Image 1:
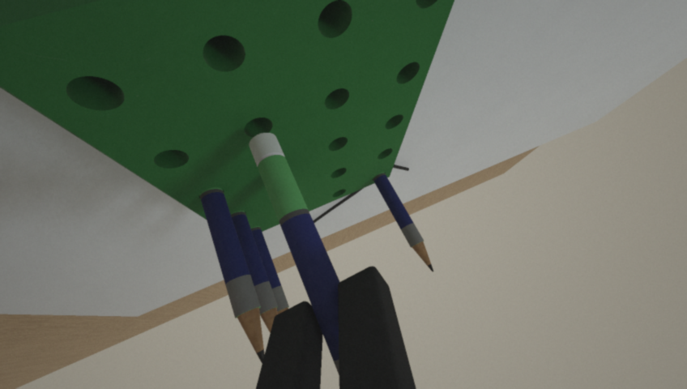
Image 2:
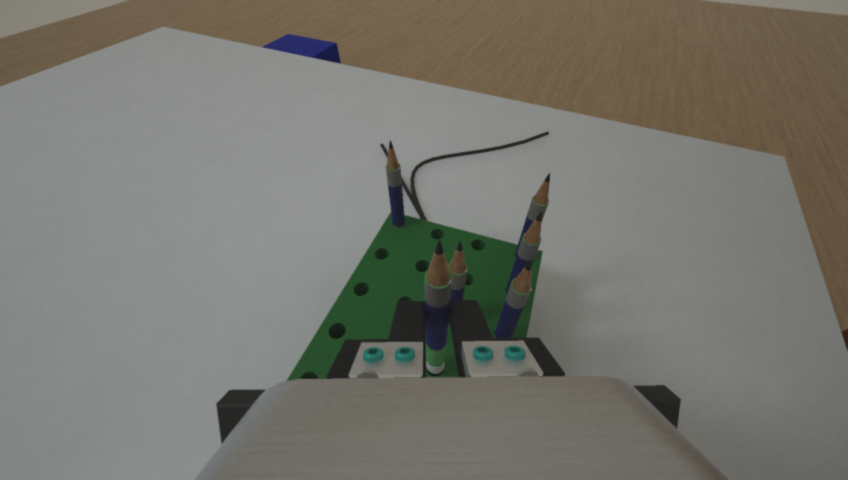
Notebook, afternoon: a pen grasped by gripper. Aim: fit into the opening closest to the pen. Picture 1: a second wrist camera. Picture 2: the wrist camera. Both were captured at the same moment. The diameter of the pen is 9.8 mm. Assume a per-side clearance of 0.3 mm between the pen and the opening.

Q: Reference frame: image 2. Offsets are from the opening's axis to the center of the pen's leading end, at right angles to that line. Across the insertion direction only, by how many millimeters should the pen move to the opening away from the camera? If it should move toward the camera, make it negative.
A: +1.4 mm
